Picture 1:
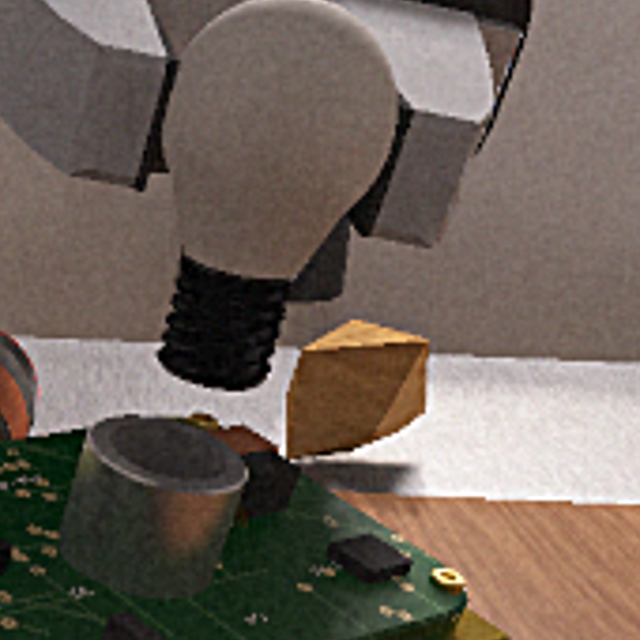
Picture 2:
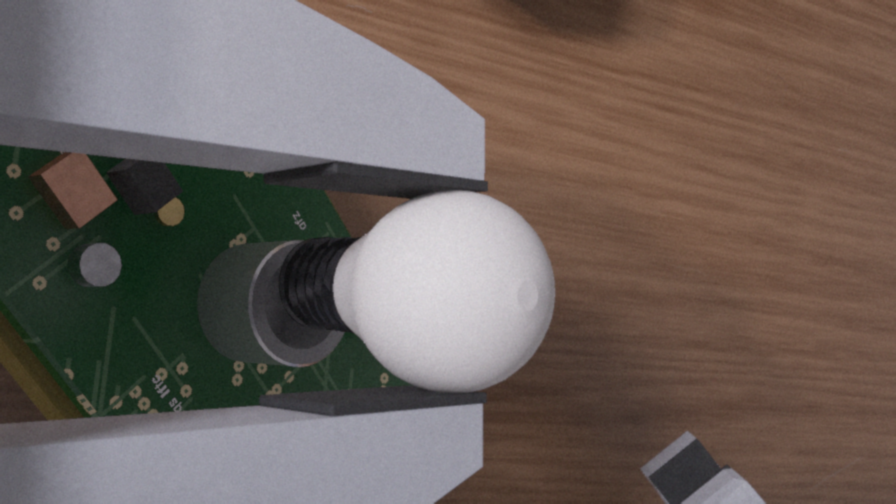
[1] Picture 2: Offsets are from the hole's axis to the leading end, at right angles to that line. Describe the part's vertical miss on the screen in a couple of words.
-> Too far up

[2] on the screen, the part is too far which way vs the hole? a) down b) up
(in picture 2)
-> b

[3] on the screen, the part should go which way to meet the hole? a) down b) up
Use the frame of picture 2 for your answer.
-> a

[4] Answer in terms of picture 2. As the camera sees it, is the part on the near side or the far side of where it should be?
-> the near side

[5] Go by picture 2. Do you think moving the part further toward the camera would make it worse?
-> Yes

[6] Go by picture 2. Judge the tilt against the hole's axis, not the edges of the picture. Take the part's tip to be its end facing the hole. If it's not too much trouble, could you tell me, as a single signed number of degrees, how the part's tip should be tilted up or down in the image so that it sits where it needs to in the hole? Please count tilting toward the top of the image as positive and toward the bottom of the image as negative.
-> -3°

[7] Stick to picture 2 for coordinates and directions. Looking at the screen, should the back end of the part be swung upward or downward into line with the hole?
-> upward

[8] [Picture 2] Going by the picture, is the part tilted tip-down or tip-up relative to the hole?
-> tip-up

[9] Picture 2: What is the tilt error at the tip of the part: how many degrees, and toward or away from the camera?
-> 2° away from the camera

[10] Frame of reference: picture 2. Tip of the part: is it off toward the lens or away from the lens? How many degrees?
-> Away from the lens, 2°

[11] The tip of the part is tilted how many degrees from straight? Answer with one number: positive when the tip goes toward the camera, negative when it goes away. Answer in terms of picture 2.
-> -2°
